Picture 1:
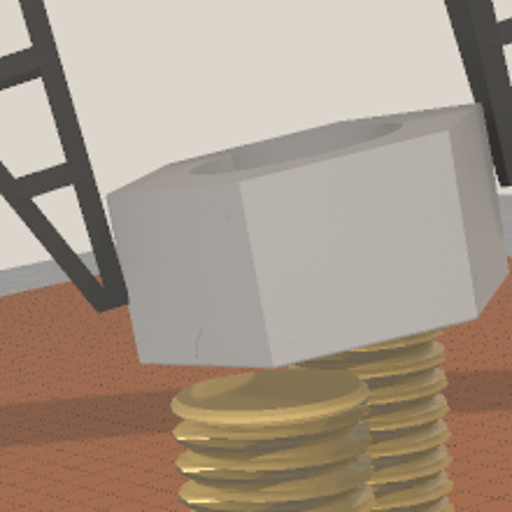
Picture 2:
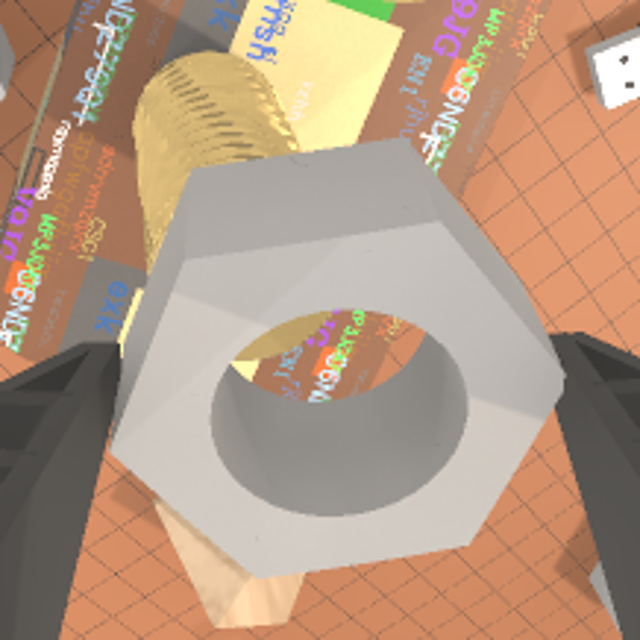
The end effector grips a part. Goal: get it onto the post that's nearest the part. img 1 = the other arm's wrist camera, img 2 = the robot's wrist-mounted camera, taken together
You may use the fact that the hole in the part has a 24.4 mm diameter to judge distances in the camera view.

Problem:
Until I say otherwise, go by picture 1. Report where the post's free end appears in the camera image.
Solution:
(268, 389)
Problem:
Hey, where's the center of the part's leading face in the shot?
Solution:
(324, 320)
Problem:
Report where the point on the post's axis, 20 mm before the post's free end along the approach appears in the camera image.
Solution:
(256, 222)
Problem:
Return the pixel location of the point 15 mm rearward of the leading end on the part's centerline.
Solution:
(301, 195)
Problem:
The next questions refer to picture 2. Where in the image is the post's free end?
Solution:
(250, 280)
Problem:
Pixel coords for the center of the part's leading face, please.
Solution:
(322, 311)
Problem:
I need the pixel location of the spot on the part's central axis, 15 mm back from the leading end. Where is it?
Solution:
(335, 388)
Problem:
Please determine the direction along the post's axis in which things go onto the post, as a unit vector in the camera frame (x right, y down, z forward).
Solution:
[-0.21, -0.32, 0.92]
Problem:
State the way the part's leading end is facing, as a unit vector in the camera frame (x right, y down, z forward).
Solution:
[-0.10, -0.33, 0.94]
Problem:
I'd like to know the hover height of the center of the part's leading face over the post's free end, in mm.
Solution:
7.7
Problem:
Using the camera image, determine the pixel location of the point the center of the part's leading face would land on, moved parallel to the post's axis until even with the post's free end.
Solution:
(309, 278)
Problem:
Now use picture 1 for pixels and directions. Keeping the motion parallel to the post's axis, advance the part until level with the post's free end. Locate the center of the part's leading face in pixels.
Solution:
(328, 383)
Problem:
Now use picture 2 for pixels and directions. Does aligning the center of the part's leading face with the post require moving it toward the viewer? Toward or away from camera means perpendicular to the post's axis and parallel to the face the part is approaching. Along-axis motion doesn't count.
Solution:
Yes
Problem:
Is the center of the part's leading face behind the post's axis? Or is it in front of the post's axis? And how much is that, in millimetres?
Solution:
2.2 mm behind
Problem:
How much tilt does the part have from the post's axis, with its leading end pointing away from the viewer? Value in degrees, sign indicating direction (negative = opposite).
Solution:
2
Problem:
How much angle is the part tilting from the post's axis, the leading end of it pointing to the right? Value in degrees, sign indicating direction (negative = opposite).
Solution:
6
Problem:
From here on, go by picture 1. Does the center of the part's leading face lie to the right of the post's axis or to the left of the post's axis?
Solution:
Right
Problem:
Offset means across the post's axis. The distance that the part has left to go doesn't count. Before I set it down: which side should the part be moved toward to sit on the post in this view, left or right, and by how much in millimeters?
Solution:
Left, 7.0 millimeters
